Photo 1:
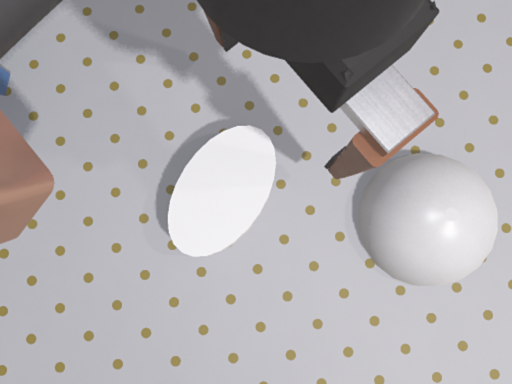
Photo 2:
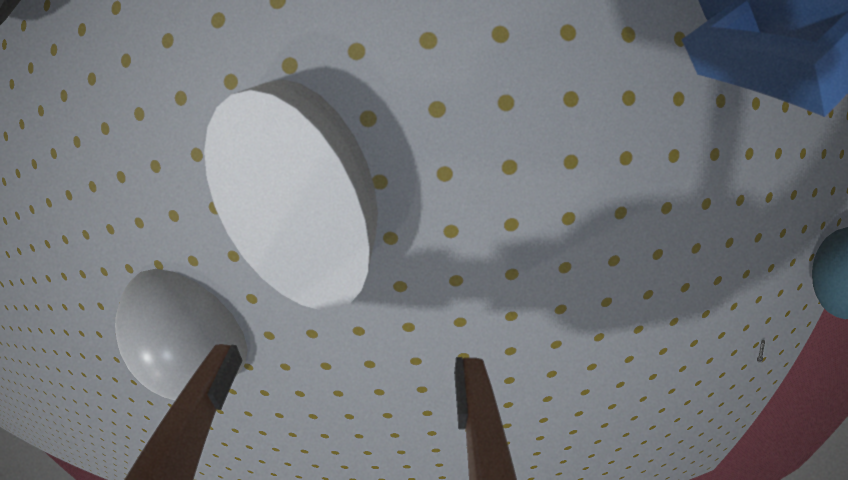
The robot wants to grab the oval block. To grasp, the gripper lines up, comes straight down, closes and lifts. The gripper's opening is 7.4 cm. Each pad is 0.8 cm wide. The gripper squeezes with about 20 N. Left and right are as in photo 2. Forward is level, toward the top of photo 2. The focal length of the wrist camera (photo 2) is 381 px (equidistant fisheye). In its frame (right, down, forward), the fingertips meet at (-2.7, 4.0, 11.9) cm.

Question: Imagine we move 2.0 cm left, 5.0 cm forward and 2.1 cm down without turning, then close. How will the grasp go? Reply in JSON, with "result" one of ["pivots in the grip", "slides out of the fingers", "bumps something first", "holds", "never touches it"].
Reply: {"result": "holds"}

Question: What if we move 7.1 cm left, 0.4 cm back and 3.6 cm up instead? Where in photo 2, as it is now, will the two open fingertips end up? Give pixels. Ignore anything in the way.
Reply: (66, 400) and (217, 447)
